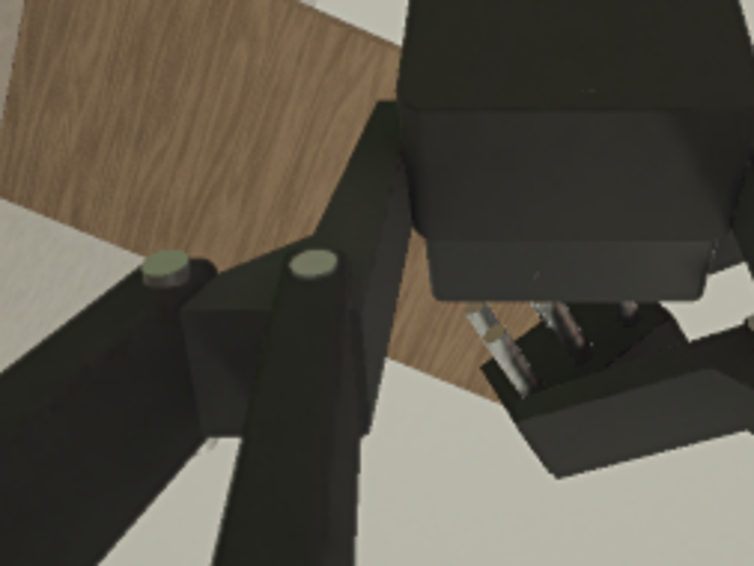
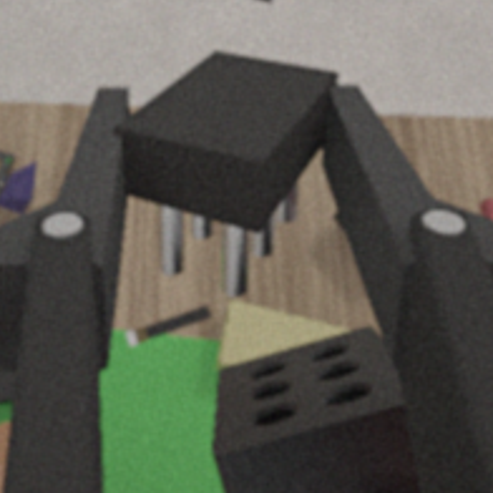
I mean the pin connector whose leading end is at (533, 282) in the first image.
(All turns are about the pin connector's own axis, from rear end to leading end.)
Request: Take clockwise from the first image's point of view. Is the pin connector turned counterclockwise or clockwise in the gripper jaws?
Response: counterclockwise
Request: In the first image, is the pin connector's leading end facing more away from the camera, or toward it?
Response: toward
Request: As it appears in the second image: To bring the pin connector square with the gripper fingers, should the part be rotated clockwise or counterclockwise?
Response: counterclockwise
